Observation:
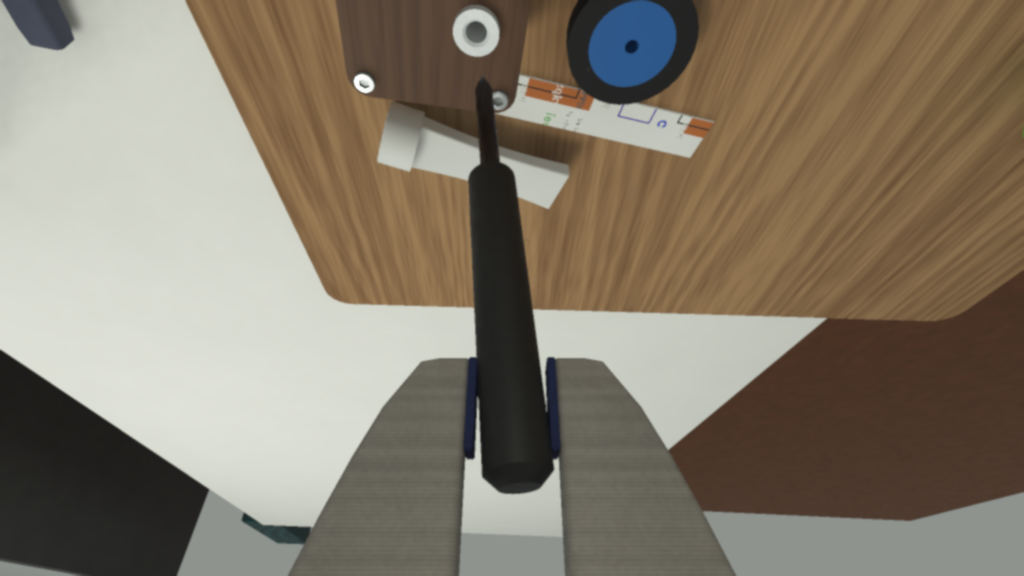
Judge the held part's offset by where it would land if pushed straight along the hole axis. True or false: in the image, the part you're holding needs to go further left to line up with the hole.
True
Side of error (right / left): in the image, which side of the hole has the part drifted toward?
Right
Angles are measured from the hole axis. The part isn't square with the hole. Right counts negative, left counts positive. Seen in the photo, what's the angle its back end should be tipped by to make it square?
6°
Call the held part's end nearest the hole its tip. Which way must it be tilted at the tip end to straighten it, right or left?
right
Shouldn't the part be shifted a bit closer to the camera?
Yes
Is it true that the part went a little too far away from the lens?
Yes
